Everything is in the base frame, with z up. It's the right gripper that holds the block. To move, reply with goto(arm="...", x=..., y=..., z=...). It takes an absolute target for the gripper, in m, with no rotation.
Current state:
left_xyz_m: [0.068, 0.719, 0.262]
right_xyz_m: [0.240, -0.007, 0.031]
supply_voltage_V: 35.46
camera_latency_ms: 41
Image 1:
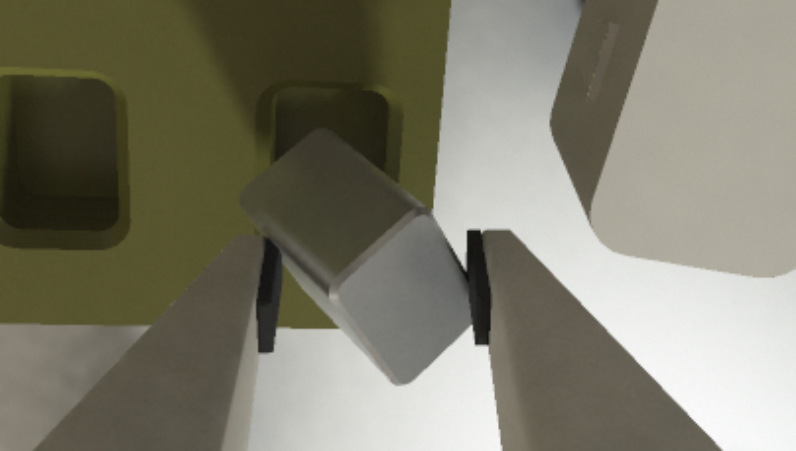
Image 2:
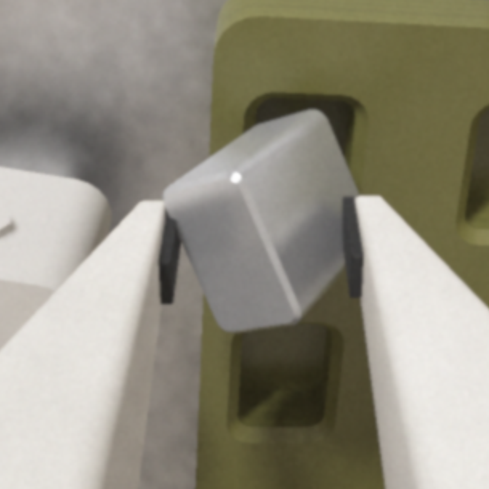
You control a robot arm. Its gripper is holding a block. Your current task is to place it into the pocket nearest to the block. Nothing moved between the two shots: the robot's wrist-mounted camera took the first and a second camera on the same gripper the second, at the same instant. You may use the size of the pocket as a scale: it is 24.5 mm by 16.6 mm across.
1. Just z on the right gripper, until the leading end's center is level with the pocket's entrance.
goto(arm="right", x=0.240, y=-0.007, z=0.024)
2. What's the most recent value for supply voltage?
35.46 V
